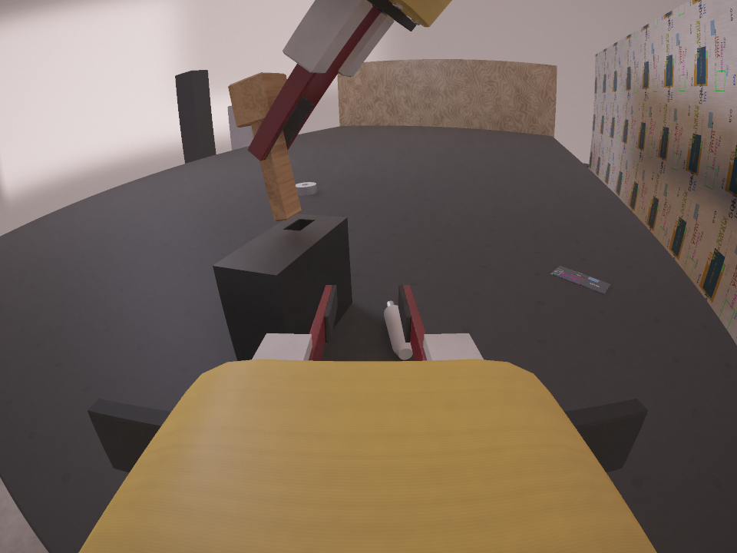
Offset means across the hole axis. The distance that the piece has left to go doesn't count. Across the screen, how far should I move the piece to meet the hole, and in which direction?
5.8 mm to the right
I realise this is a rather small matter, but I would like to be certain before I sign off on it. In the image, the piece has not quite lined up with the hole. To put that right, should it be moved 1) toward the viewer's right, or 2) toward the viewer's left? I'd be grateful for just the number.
1
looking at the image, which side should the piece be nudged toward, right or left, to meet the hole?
right
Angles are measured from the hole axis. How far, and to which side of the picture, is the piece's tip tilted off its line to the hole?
8° to the right
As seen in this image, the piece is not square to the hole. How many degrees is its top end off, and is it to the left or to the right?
8 degrees, to the left
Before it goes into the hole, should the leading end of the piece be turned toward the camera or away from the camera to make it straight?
away
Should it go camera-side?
No.
